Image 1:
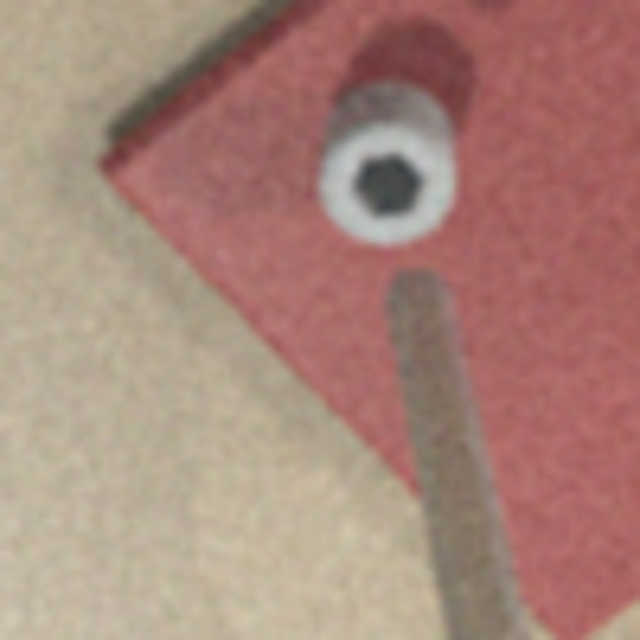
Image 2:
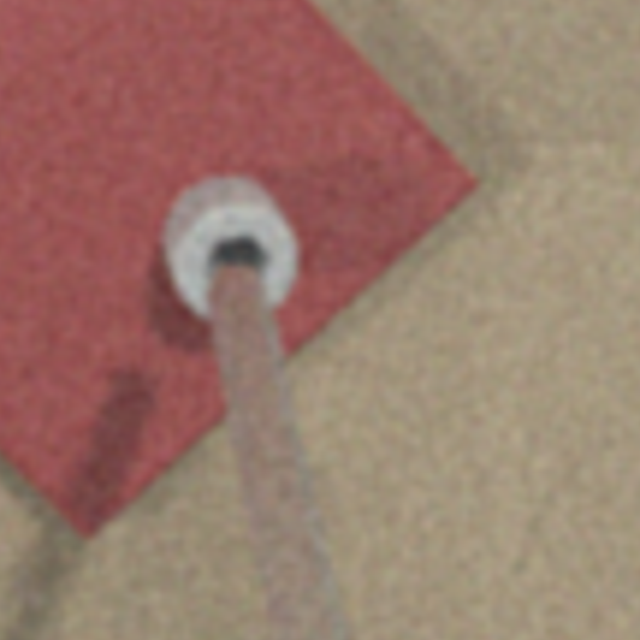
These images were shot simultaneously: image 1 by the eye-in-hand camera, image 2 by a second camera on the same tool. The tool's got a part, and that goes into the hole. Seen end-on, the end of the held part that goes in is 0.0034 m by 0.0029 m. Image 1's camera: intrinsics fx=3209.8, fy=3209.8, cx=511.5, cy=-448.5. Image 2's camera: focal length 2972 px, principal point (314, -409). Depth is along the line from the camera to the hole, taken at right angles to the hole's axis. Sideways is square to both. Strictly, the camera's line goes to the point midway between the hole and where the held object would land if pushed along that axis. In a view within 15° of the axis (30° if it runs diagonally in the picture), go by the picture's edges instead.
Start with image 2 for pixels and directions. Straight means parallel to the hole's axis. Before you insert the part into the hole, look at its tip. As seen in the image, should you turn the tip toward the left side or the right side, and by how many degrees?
The left side, 5 degrees
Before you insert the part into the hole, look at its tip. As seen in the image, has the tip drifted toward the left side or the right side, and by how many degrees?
The right side, 5 degrees
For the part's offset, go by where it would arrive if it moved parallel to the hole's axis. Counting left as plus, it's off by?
0.6 mm
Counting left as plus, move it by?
-0.6 mm
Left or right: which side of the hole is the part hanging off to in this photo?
left
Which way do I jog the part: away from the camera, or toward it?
away
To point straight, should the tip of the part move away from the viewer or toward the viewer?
away
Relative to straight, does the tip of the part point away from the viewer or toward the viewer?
toward
